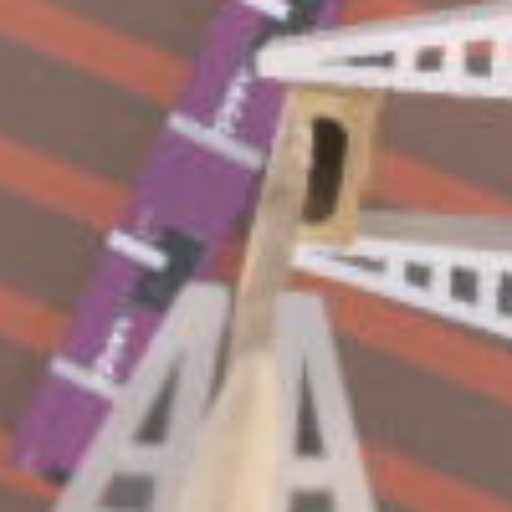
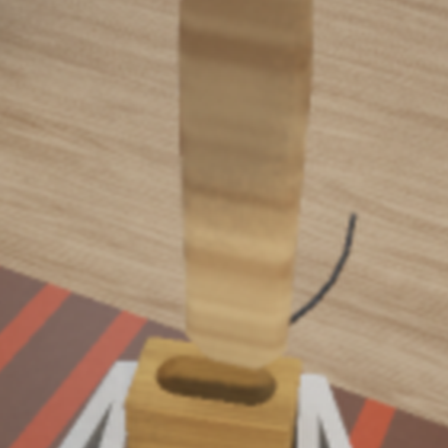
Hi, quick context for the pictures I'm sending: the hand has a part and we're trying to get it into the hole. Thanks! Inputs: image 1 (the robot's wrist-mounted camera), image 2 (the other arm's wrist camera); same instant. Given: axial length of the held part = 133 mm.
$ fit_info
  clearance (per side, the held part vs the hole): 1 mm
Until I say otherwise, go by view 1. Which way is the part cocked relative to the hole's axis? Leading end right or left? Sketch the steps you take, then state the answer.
Leading end at [289, 154]
50 mm back along its center line: [266, 270]
If it were straight, that would be at [237, 265]
The difference has a component of 29.3 px right
At about 9.62 px/mm, that's 29.3 / 9.62 = 3.0 mm
Its back end leans asin(3.0 / 50) = 3° that way, so its leading end points left
So: Left
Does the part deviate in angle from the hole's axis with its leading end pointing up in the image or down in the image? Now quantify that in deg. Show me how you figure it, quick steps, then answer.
Leading end at [289, 154]
50 mm back along its center line: [266, 270]
If it were straight, that would be at [237, 265]
The difference has a component of 4.9 px down in the image
At about 9.32 px/mm, that's 4.9 / 9.32 = 0.5 mm
Its back end leans asin(0.5 / 50) = 1° that way, so its leading end points up in the image
So: 1° up
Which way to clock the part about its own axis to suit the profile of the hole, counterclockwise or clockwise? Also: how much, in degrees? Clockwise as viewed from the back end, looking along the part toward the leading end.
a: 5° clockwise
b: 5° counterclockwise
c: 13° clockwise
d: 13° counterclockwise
b
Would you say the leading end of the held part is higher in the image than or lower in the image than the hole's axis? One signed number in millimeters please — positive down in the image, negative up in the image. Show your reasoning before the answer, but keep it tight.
Leading end at [289, 154], hole at [318, 170]
Gap along the axis ≈ 0.3 mm
Pushed straight in, it lands at [289, 153]
Its miss has a component of 16.8 px up in the image
Scale that way ≈ 7.07 px/mm
Offset = 16.8 / 7.07 = 2.4 mm
So: -2.4
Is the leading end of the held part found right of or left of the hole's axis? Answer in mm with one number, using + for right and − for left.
-4.0
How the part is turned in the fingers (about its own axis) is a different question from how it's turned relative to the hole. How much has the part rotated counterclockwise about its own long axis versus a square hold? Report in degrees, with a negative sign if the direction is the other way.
-8
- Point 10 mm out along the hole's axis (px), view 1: [311, 189]
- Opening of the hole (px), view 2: [216, 380]
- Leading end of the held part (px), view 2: [235, 356]
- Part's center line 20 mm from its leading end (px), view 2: [239, 246]
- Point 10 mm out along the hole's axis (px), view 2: [217, 324]
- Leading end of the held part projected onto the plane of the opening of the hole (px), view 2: [235, 357]
